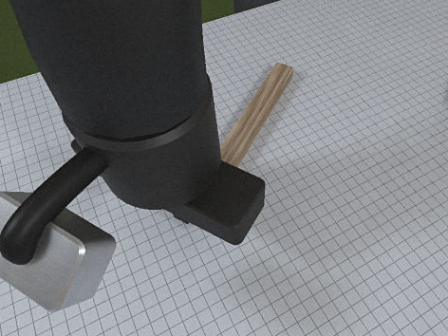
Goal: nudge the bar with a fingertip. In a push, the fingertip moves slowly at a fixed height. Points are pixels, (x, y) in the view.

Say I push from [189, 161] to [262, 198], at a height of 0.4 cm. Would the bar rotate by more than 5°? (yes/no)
yes
